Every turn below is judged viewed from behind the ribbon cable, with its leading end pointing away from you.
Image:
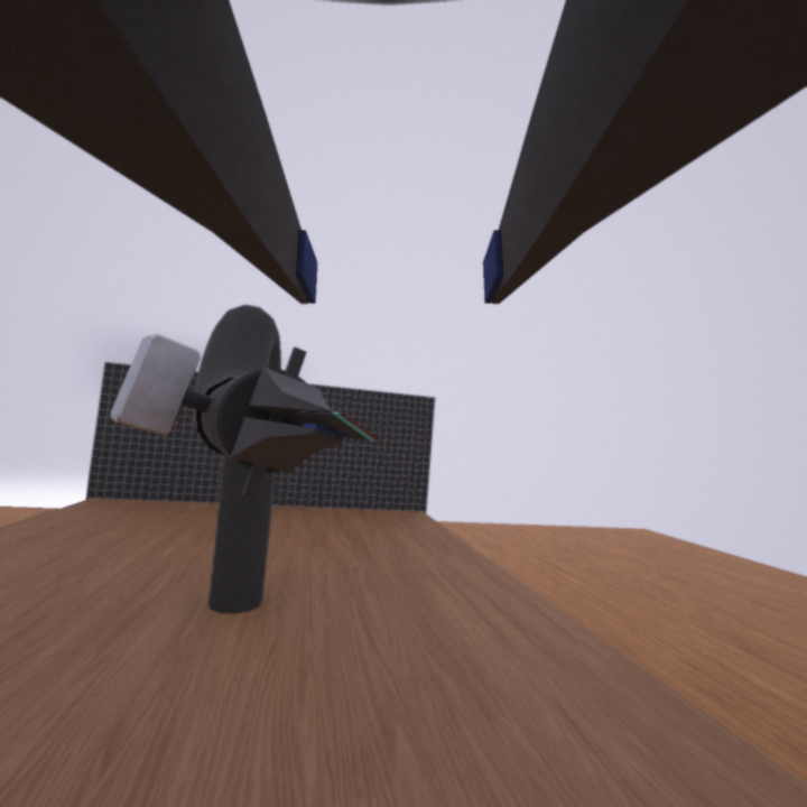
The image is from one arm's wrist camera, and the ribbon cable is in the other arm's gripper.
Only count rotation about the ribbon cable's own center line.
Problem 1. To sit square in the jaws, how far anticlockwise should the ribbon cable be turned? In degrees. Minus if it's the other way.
-15.5

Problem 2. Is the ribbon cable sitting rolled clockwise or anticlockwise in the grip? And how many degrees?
15.5° anticlockwise
